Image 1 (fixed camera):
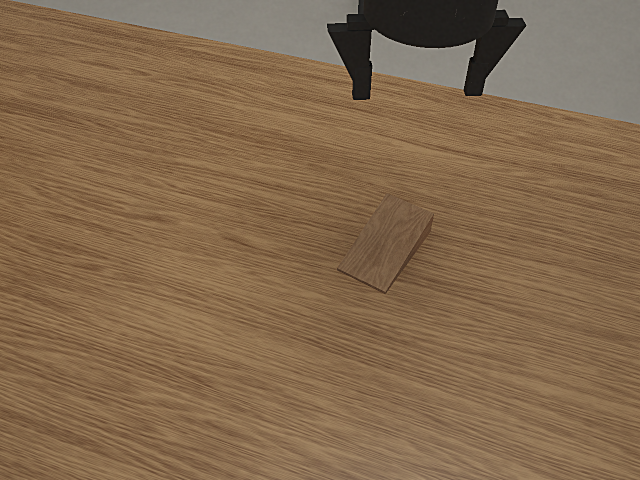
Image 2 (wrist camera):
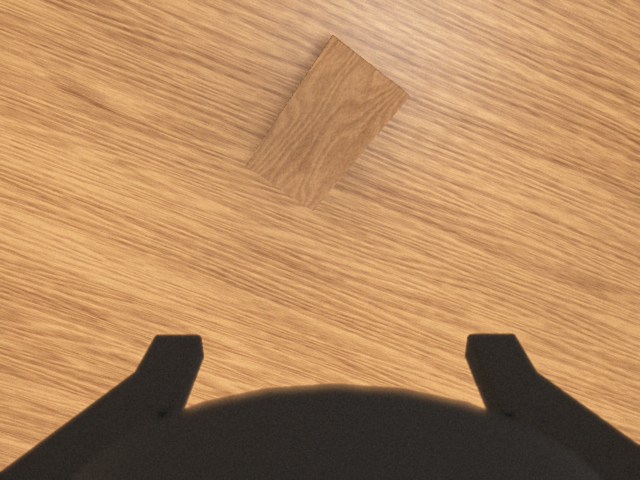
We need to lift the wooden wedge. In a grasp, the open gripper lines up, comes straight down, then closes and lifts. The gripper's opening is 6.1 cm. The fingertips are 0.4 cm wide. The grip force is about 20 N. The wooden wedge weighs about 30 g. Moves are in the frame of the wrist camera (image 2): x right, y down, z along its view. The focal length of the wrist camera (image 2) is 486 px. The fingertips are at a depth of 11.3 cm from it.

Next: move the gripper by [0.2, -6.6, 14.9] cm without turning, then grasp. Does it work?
No.
